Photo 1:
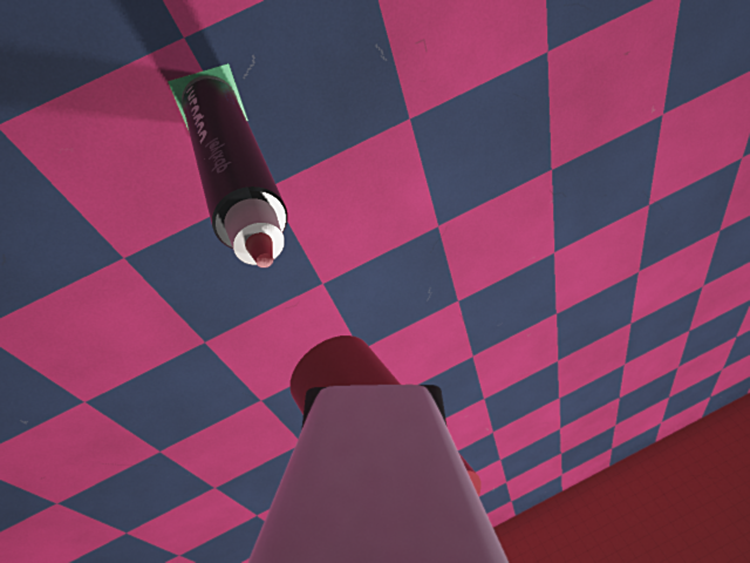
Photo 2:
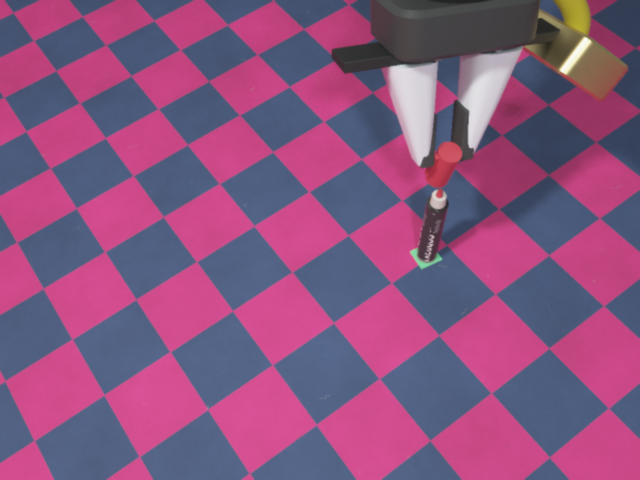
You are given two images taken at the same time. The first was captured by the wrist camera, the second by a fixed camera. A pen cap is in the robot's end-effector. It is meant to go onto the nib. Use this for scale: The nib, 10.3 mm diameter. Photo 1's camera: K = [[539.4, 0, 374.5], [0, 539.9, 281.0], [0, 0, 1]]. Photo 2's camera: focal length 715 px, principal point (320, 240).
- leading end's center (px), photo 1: (331, 371)
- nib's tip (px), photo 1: (264, 260)
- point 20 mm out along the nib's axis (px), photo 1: (291, 336)
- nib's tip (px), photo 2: (440, 190)
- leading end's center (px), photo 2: (436, 177)
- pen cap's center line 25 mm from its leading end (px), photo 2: (448, 155)
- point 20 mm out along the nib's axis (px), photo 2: (444, 170)
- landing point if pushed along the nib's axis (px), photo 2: (432, 199)
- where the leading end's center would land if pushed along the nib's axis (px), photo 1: (297, 287)
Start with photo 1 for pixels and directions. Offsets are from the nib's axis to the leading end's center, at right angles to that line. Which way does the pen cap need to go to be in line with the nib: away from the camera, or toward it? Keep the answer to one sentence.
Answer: It needs to go toward the camera.
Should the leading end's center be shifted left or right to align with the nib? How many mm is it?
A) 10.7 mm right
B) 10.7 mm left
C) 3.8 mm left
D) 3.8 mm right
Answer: C
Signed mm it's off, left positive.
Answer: -3.8 mm
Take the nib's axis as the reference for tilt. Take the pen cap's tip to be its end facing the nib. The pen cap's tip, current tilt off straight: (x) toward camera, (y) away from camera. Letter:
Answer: y
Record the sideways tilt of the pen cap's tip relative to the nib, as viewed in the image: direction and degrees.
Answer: Left, 10°
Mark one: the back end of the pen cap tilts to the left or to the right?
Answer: right
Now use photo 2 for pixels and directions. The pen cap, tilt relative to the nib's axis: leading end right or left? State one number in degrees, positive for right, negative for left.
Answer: -9
